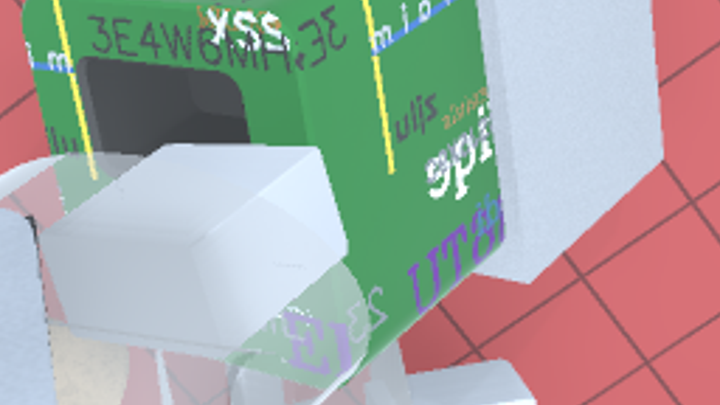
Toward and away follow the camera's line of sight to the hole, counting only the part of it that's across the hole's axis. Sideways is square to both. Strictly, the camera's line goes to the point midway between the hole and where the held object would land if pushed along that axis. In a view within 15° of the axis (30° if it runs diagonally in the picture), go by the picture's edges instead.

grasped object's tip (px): (256, 193)
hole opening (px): (164, 127)
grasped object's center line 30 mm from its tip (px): (89, 324)
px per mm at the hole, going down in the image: 7.7
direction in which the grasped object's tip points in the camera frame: [0.70, -0.43, 0.57]
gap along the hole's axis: 0.0115 m
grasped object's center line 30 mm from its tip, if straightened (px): (87, 316)
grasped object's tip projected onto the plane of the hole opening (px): (313, 152)
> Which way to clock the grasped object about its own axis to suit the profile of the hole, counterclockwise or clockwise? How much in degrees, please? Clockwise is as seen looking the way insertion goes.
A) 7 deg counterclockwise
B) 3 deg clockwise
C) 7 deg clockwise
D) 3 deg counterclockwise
C
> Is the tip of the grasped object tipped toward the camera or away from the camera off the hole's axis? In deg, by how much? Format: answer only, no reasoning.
toward, 1 deg
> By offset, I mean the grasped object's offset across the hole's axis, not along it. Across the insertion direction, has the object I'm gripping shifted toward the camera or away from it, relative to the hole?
It has shifted toward the camera.
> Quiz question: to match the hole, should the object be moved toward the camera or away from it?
Away from it
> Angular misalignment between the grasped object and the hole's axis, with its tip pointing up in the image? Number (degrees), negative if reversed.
2
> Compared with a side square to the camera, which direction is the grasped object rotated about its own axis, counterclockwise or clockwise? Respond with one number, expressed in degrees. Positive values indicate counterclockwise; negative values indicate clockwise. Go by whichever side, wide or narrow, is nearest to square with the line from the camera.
-30
